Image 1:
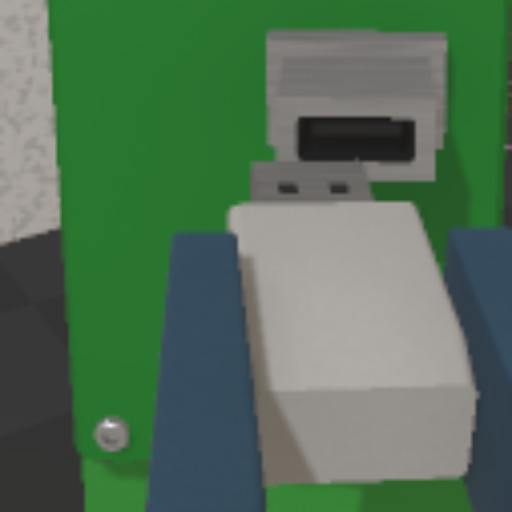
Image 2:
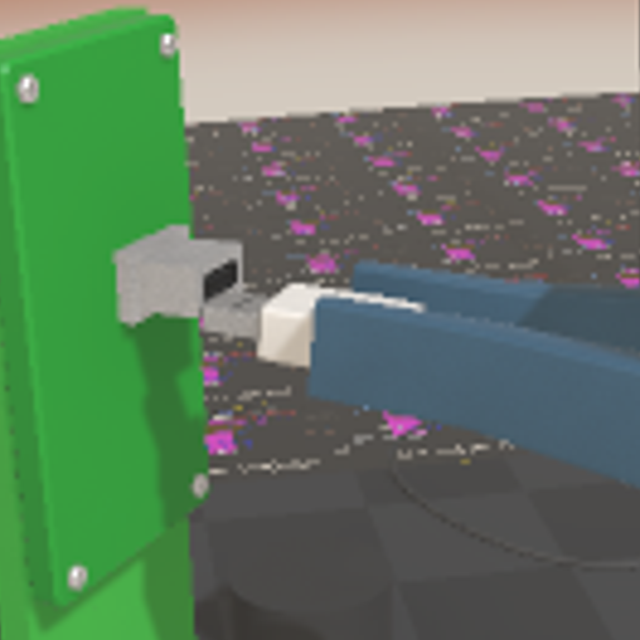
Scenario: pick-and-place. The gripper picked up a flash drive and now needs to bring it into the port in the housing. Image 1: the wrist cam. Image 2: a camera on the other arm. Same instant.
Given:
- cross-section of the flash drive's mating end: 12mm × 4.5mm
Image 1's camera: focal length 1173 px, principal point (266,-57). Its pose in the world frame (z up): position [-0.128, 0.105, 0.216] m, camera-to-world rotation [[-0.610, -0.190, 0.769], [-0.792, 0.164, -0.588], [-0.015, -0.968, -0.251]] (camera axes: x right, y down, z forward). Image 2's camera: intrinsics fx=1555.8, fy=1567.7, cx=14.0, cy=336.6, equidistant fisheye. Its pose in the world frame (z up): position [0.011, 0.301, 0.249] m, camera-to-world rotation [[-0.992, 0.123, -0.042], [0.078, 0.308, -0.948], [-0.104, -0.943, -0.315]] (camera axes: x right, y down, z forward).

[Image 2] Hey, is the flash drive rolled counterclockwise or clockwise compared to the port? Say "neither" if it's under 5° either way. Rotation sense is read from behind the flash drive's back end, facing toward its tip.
neither
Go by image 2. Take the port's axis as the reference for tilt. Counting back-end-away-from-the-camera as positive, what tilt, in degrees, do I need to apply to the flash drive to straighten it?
-11 degrees
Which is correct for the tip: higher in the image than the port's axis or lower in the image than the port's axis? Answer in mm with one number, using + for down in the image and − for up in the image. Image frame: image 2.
5.6
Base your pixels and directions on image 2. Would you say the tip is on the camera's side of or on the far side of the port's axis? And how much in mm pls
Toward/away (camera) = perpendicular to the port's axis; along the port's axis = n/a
3.7 mm to the camera's side
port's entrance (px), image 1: (355,139)
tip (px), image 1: (305,177)
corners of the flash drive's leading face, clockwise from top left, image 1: (251,160), (362,158), (359,195), (249,196)
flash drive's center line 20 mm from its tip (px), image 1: (331,293)
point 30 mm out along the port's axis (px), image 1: (356,288)
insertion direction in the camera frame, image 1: [0.07, -0.25, 0.97]
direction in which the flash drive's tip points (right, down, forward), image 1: [-0.09, -0.34, 0.93]
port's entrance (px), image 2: (220,280)
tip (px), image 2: (213,309)
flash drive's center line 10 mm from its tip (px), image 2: (264,318)
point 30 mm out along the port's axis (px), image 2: (365,296)
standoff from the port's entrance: 1.3 mm
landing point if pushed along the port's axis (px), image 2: (207,309)
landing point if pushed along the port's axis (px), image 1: (306,172)
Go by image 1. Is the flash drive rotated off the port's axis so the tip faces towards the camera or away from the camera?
towards
